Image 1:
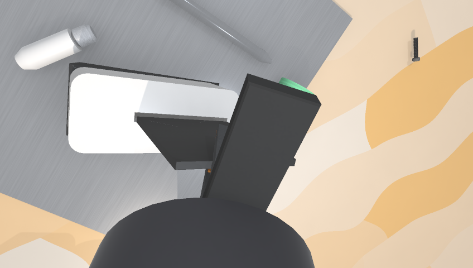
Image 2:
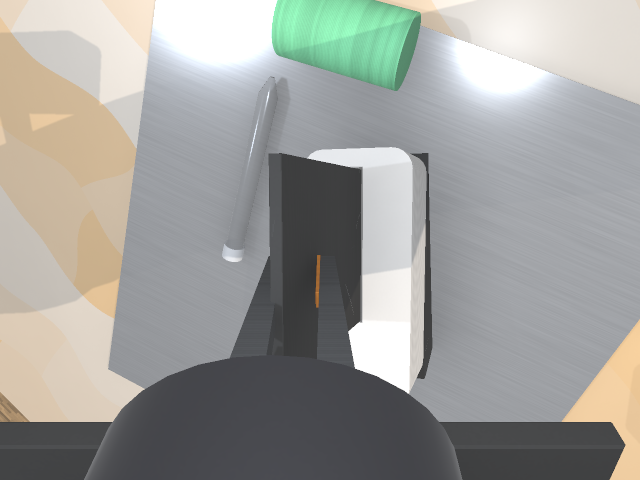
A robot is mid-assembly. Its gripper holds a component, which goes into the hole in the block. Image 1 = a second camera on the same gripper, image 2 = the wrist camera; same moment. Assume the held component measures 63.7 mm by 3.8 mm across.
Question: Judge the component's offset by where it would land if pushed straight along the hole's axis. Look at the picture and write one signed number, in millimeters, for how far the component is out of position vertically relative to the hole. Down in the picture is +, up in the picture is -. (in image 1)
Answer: +1.0 mm
